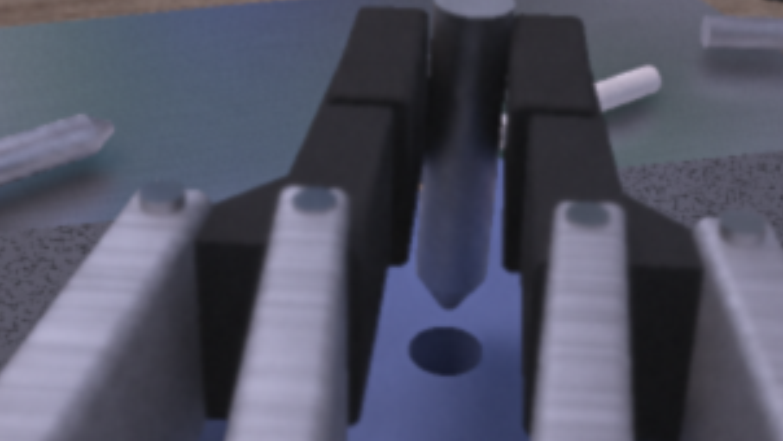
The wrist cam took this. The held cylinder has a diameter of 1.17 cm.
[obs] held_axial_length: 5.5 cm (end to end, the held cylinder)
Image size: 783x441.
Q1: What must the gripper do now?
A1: It's lined up and straight, so slide it straight in.
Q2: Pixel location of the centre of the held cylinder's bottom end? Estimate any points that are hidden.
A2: (448, 303)
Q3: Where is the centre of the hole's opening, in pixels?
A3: (445, 350)
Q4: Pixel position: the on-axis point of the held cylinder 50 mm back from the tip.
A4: (471, 30)
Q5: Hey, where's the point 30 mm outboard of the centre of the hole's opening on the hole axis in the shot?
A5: (454, 197)
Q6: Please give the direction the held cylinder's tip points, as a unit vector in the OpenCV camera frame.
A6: [-0.07, 0.89, 0.44]
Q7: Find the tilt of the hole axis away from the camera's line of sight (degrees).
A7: 50 degrees
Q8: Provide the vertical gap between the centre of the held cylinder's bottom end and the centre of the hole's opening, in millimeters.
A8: 9.7 mm
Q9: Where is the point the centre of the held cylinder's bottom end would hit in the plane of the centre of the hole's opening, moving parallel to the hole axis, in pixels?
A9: (445, 350)
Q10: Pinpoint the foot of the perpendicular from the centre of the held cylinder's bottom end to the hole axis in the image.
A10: (448, 303)
